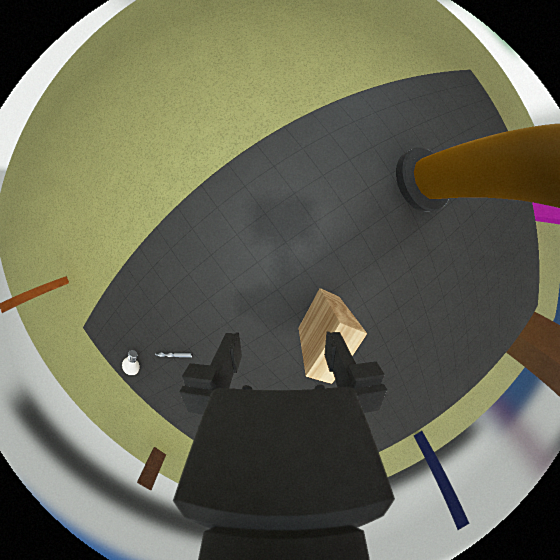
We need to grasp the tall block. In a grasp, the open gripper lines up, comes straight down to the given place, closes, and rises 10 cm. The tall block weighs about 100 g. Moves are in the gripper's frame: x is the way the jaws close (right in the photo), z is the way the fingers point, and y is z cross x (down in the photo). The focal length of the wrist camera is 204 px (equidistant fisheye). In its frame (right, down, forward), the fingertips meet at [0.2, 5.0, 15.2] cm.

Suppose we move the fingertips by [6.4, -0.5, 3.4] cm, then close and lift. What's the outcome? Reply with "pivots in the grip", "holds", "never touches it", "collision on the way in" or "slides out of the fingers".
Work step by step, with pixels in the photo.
Open fingertips: [316, 319] and [381, 316]
Their height above the table: 7.4 cm
Way in: clear.
The fingers overlap it by 2.3 cm from their tips.
Width at the pads: 3.4 cm
Once gripped, the pads press on it about 10° from head-on.
Weight: about 100 g
Center of mass: [325, 330], 2.6 cm horizontally from the middle of where it's gripped
The pads can hold that.
Answer: holds
